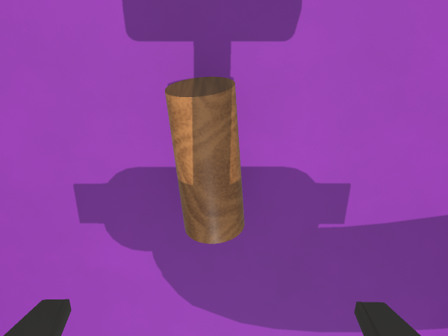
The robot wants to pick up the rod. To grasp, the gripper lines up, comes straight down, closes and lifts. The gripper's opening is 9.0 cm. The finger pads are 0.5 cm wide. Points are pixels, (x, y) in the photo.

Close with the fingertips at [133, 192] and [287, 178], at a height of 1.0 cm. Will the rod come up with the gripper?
Yes.
